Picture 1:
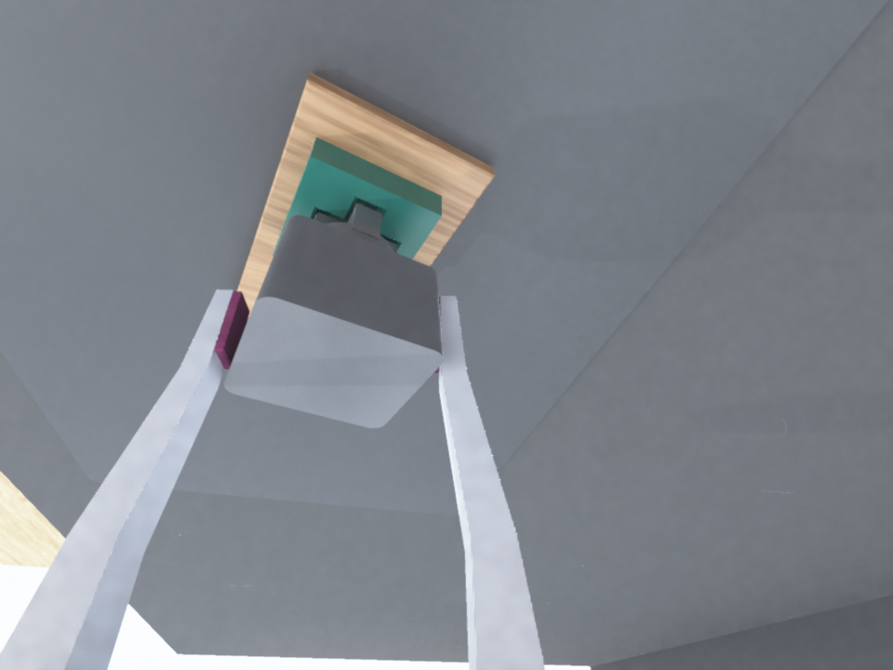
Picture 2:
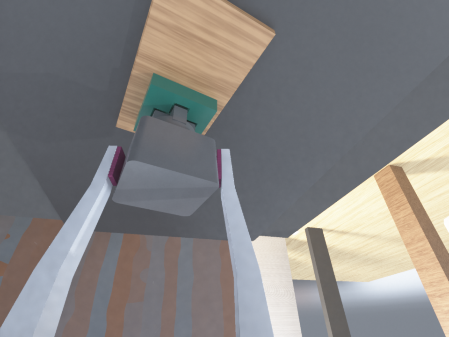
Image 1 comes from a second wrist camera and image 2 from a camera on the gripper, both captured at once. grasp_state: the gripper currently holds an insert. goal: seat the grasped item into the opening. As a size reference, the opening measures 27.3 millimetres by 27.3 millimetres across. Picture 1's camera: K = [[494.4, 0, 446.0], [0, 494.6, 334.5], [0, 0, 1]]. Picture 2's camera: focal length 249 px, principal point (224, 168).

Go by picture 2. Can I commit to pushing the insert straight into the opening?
Yes. It's lined up and straight, so slide it straight in.
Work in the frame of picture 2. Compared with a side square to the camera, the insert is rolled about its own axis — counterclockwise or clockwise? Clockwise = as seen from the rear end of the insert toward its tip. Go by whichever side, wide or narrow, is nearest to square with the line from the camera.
clockwise
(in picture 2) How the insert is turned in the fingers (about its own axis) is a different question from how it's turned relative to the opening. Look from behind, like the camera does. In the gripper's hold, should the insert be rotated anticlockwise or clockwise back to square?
It should be rotated anticlockwise by 26 degrees.
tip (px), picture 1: (354, 237)
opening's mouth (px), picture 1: (353, 236)
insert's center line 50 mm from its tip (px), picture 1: (332, 362)
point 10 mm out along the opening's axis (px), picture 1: (350, 257)
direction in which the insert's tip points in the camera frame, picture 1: [-0.01, -0.77, 0.63]
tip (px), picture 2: (173, 121)
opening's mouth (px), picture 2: (173, 121)
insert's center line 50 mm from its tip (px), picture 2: (164, 187)
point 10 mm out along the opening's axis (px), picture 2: (172, 132)
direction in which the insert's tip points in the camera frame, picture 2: [-0.03, -0.81, 0.58]
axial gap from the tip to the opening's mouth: 0.2 mm
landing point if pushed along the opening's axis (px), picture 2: (173, 121)
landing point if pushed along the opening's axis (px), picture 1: (354, 236)
